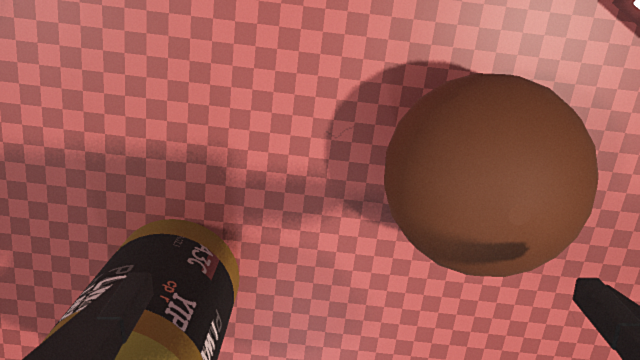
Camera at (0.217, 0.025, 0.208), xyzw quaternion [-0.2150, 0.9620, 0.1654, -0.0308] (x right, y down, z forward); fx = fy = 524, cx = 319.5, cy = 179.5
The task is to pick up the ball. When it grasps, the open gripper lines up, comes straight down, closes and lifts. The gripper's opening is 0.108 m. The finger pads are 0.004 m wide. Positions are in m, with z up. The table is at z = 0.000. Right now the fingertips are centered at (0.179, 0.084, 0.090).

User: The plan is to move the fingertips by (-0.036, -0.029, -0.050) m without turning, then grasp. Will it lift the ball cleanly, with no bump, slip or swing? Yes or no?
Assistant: Yes

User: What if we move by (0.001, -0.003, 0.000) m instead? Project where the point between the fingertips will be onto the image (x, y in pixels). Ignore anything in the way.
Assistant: (364, 274)

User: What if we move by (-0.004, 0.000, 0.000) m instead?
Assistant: (377, 292)

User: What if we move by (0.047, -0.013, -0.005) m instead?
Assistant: (214, 163)
